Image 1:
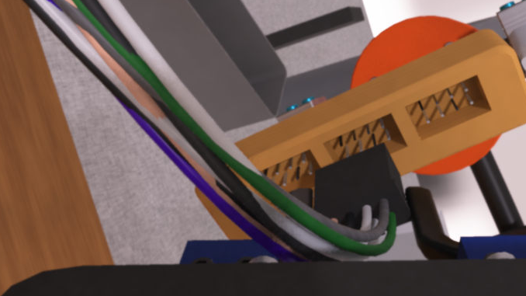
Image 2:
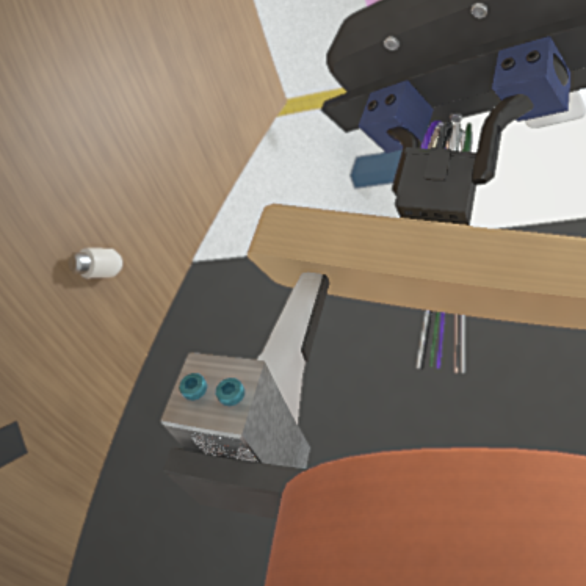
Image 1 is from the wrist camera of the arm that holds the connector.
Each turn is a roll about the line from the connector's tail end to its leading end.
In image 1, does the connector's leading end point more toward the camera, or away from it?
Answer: away

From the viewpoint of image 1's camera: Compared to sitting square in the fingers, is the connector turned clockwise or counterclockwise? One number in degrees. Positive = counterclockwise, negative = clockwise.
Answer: 25

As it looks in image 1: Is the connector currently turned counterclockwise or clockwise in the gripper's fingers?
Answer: counterclockwise

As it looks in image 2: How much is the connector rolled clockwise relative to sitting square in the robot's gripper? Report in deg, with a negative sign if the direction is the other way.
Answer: 25
